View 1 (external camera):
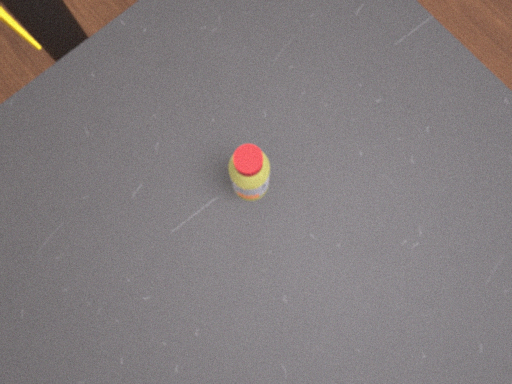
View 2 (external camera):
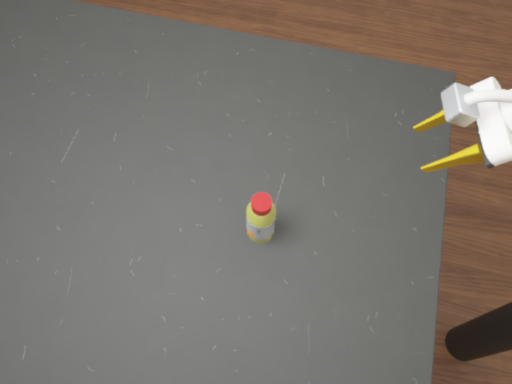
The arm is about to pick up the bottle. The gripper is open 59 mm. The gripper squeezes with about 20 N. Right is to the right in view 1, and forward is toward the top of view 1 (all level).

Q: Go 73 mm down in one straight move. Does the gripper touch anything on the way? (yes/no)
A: no
